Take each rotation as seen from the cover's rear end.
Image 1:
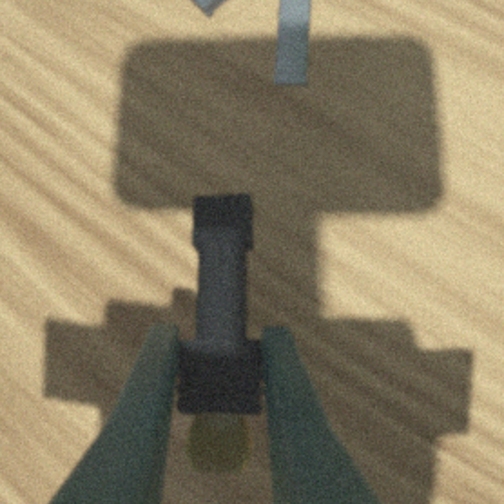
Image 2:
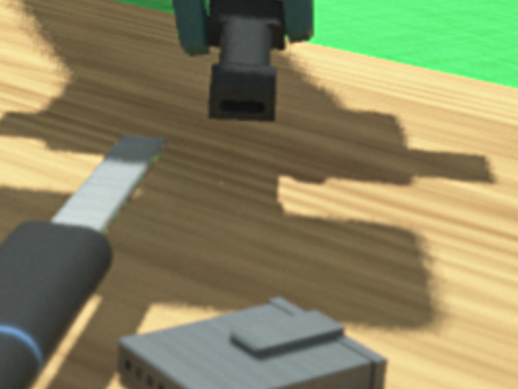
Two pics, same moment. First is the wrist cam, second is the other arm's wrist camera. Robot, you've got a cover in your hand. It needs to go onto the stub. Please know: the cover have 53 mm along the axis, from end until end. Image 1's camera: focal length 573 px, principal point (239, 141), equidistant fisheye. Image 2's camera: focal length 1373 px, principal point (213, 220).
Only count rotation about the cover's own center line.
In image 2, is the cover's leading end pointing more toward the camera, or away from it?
Toward

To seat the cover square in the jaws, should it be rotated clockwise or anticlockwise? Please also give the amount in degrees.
Clockwise, 11 degrees

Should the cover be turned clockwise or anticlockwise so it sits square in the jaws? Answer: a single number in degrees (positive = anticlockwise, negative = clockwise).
-11
